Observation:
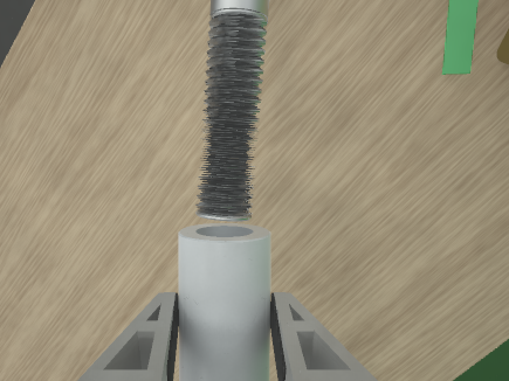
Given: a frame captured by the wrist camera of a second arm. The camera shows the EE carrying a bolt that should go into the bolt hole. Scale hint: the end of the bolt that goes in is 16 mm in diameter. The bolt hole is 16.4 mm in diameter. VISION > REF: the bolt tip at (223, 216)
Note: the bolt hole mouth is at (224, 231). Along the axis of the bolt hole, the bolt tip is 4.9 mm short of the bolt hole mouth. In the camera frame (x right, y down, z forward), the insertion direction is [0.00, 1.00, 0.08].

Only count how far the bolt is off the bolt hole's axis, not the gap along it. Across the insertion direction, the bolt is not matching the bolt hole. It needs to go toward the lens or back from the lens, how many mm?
Back from the lens, 4.9 mm.

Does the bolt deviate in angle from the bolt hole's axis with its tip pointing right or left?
left

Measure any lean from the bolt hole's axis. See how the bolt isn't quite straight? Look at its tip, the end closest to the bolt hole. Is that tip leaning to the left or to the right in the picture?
Left

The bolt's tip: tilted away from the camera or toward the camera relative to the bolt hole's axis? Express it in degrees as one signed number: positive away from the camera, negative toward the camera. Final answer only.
-1.0
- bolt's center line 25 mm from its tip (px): (230, 125)
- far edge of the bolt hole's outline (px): (224, 225)
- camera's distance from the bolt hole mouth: 12.4 cm
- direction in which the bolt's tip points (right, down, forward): [-0.07, 1.00, 0.06]
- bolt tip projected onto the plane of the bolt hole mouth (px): (223, 234)
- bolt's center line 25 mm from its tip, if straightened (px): (223, 124)
